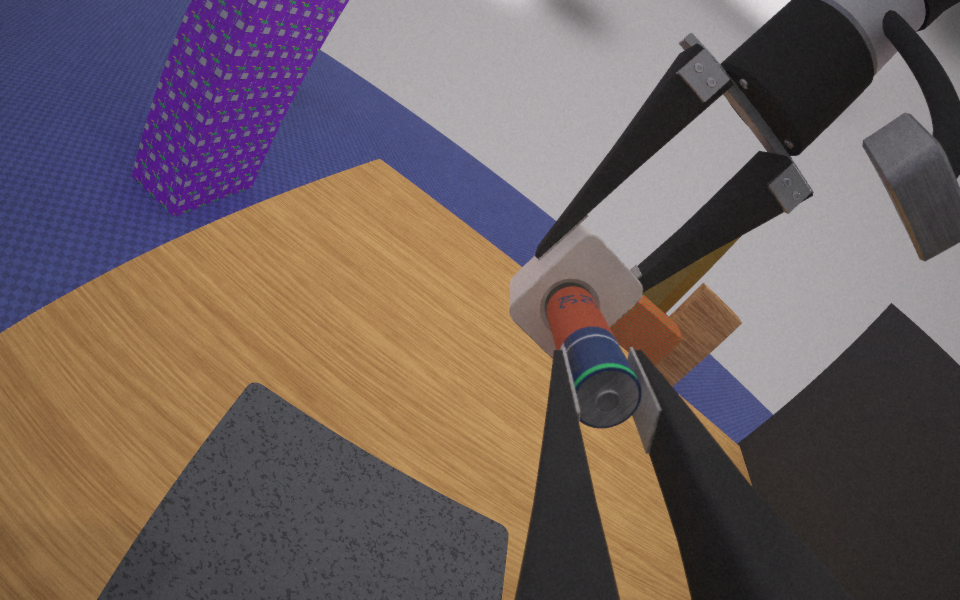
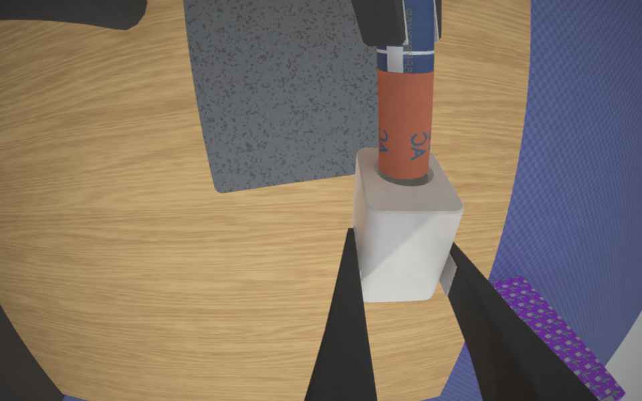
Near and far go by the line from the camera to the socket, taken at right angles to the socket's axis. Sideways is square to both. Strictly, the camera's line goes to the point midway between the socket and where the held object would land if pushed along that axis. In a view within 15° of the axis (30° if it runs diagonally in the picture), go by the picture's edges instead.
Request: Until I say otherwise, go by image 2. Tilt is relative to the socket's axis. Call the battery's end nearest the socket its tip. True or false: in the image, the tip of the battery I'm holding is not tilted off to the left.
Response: True
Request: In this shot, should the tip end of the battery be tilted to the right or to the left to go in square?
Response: It should be tilted to the left.
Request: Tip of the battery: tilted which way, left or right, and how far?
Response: 5° to the right
